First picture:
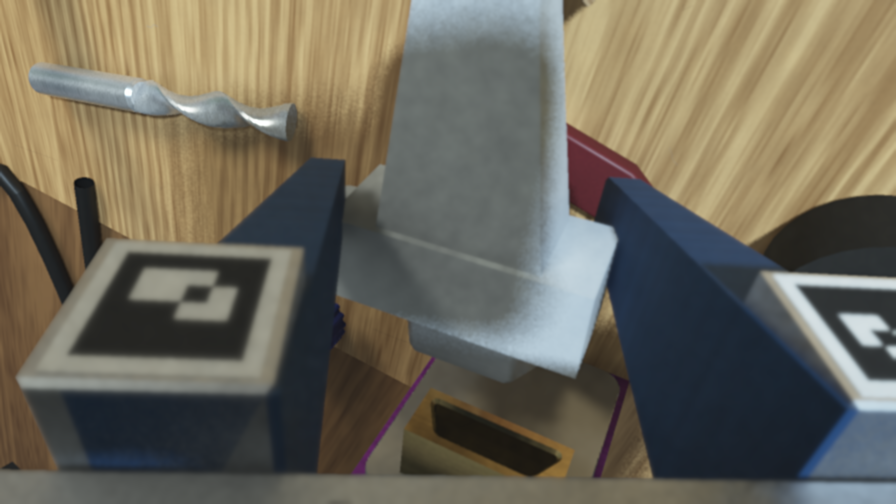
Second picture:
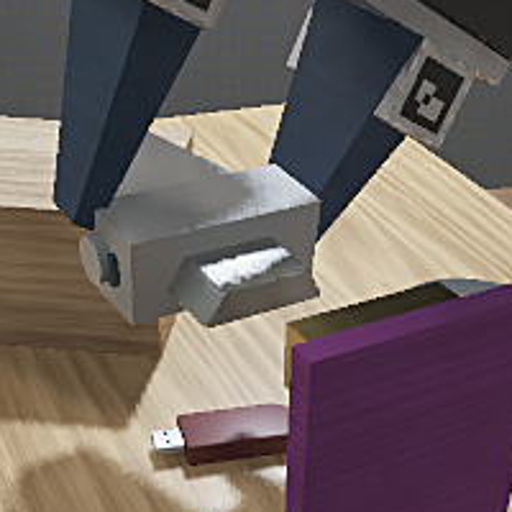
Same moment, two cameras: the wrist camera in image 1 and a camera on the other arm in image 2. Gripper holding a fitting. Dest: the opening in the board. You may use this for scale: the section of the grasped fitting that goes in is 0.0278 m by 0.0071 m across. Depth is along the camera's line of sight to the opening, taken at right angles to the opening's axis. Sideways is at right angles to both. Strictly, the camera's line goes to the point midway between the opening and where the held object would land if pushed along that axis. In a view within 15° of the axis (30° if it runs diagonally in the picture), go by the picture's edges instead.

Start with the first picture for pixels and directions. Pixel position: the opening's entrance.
(489, 439)
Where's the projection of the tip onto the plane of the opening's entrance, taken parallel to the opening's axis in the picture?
(454, 421)
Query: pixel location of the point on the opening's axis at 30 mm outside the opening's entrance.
(513, 336)
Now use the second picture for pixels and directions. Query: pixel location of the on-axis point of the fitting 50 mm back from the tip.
(143, 184)
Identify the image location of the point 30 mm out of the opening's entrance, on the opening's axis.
(278, 265)
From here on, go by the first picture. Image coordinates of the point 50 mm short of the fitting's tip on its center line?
(480, 121)
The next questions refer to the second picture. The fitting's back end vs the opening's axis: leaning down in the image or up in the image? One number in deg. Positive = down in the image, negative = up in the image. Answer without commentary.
-2
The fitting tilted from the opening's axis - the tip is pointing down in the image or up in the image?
down
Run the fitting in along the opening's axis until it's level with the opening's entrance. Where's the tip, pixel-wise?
(323, 345)
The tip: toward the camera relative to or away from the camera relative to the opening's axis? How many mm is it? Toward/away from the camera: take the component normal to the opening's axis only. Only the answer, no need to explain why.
toward, 5.6 mm
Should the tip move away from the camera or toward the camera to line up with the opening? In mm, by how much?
away, 5.6 mm
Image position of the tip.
(267, 297)
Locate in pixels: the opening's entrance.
(361, 332)
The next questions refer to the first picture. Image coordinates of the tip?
(465, 354)
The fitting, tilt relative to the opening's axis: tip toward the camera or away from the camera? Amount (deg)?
away, 4 degrees
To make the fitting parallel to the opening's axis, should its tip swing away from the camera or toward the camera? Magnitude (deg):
toward, 4 degrees
